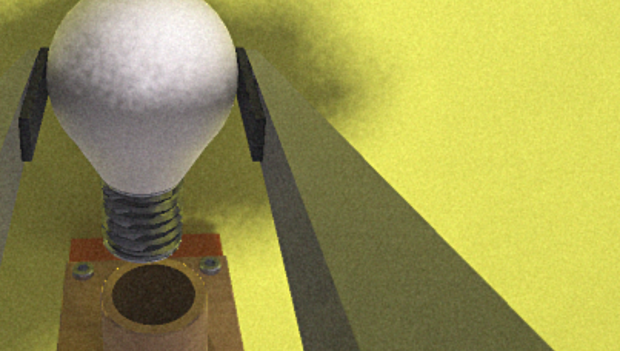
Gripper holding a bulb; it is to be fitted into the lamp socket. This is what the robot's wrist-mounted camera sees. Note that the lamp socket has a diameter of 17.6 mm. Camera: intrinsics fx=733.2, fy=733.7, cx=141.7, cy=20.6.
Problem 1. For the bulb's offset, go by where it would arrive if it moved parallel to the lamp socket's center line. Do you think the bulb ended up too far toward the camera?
No
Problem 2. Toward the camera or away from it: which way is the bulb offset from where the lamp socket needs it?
Away
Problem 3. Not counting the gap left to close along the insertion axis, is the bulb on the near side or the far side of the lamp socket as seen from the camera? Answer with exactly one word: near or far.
far
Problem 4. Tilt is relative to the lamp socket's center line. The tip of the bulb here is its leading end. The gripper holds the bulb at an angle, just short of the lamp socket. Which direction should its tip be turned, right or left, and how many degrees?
Right, 2 degrees
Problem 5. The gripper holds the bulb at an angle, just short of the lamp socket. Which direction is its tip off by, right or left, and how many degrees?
Left, 2 degrees
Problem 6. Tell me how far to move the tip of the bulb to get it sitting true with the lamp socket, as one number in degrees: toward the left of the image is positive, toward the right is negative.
-2°
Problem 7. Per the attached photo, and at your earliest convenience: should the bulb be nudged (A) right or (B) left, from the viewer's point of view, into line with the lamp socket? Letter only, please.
A
